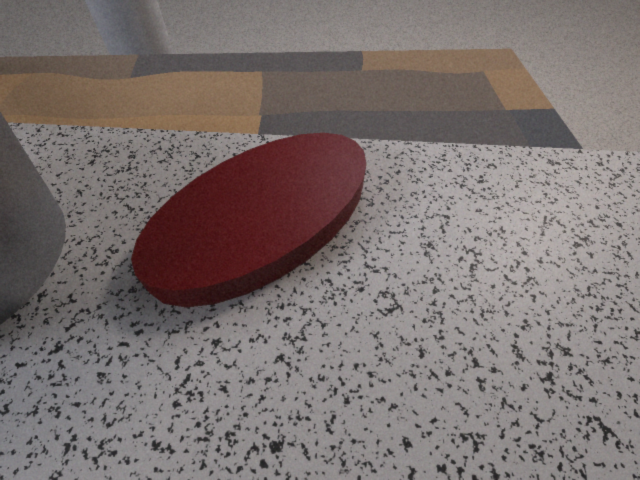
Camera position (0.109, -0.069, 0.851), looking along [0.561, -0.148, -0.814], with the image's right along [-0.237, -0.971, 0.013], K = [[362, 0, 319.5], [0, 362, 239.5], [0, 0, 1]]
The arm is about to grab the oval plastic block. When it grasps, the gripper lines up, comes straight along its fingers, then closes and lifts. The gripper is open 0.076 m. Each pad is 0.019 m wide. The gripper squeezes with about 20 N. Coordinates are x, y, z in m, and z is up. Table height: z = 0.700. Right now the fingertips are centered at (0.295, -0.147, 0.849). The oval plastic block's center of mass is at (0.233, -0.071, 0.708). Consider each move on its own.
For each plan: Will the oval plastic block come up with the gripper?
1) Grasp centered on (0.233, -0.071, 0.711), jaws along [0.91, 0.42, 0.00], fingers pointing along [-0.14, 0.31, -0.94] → Yes.
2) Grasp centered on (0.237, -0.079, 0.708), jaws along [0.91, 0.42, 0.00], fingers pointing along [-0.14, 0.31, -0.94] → Yes.
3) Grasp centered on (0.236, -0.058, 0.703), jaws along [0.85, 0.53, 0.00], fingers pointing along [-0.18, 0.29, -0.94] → No.
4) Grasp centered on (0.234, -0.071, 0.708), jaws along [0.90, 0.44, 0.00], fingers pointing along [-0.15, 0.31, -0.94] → Yes.
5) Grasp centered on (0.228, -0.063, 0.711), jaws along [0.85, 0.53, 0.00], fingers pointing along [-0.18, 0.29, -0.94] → Yes.
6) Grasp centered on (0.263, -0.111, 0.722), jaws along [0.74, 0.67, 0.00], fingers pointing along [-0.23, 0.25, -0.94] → No.
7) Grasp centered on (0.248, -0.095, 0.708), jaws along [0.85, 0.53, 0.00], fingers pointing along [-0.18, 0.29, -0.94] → Yes.
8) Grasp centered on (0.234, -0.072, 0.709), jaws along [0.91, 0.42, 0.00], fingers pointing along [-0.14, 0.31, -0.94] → Yes.
